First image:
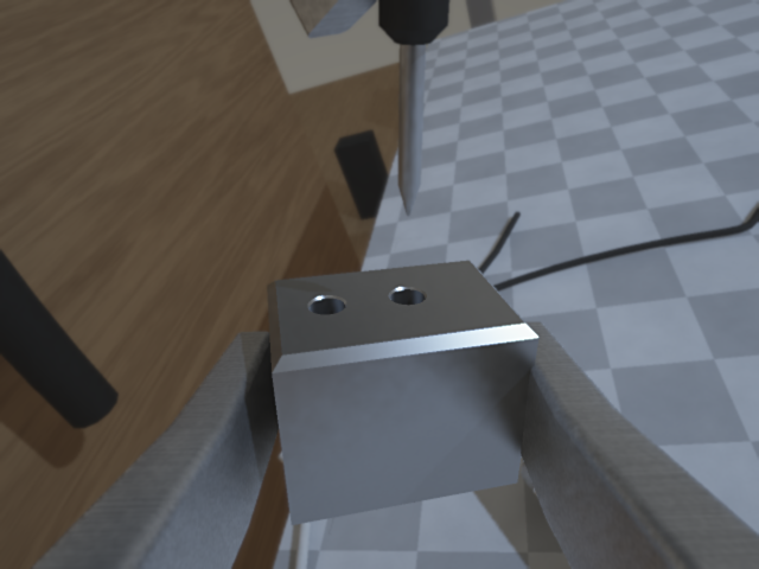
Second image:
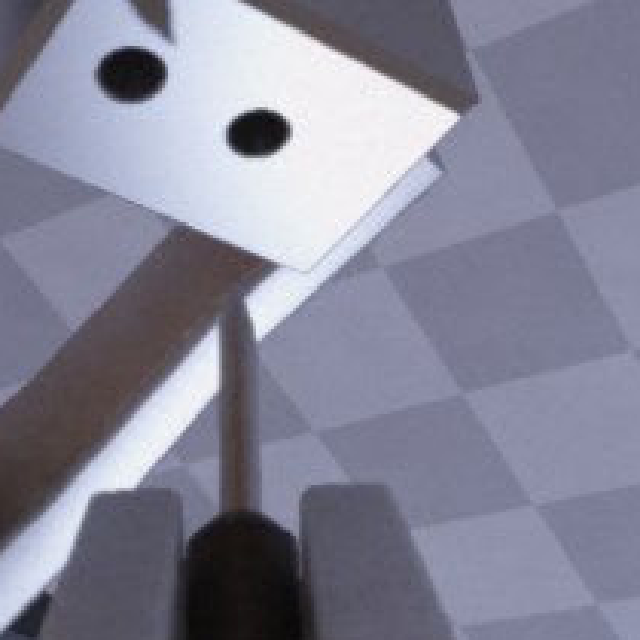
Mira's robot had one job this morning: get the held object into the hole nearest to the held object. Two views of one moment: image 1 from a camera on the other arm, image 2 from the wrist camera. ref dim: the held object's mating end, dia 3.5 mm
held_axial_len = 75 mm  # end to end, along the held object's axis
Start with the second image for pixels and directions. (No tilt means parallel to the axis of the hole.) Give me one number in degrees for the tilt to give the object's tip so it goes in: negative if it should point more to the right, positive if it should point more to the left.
+4°

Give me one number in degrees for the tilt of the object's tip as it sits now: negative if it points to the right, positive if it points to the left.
-4°

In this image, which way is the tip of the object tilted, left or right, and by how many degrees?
Right, 4 degrees

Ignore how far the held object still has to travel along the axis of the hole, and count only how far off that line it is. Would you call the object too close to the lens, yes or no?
No

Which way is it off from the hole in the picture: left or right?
Left

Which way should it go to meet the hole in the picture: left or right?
Right

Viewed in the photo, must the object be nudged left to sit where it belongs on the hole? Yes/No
No

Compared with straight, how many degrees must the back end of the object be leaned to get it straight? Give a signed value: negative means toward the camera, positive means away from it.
-4°
